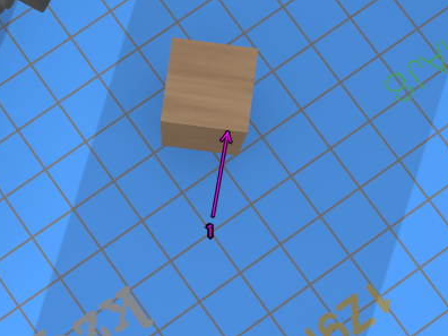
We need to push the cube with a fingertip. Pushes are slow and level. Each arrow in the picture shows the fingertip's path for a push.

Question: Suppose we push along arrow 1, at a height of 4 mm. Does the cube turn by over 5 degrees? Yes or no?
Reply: Yes
